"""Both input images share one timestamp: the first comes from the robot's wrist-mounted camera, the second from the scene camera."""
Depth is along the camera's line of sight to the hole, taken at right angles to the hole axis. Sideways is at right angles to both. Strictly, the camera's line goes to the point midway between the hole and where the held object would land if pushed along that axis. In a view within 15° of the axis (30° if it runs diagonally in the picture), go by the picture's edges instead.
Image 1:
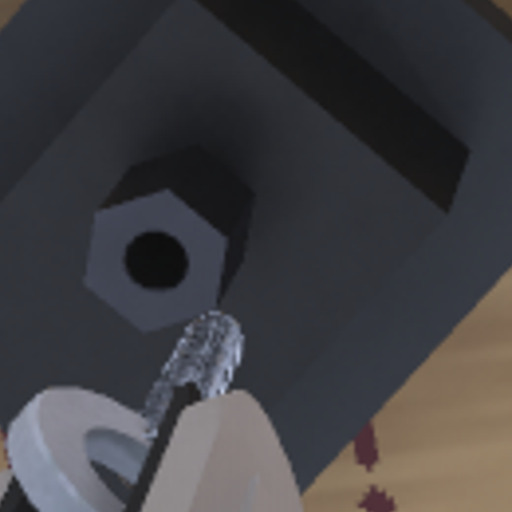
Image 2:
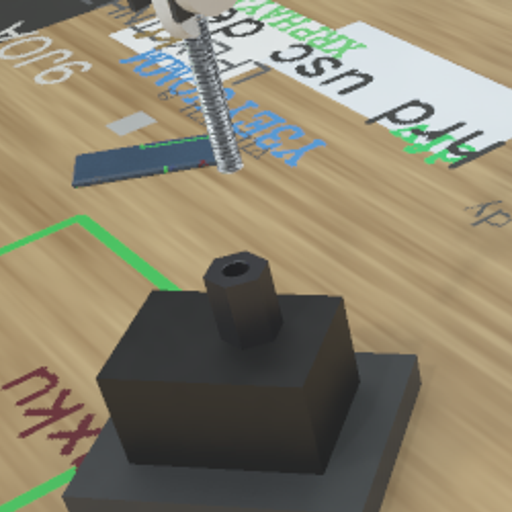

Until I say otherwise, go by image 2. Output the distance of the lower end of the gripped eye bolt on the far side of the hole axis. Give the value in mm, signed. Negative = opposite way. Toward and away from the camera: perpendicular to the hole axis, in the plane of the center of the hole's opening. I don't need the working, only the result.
-7
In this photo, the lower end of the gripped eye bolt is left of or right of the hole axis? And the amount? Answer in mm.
right, 3 mm
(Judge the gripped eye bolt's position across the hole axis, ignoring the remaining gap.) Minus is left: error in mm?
3 mm
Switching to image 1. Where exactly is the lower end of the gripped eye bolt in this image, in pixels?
(215, 339)
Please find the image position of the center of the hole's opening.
(155, 261)
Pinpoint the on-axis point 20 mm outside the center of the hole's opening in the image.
(99, 348)
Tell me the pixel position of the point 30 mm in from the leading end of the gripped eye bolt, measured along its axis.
(126, 505)
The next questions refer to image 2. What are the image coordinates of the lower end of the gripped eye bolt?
(230, 168)
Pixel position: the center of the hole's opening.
(235, 268)
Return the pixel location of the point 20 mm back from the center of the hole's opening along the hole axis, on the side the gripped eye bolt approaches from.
(205, 159)
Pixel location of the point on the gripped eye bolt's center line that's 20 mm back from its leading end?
(196, 38)
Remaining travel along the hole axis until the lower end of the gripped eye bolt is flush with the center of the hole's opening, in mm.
22 mm
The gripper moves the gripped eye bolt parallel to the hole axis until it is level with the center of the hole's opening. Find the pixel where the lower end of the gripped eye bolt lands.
(261, 287)
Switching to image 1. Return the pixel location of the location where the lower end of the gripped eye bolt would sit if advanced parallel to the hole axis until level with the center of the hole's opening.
(265, 247)
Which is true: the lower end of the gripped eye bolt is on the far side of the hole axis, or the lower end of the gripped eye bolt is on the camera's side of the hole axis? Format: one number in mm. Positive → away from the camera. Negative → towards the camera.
-5
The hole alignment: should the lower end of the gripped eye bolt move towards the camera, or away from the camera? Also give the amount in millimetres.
away, 5 mm
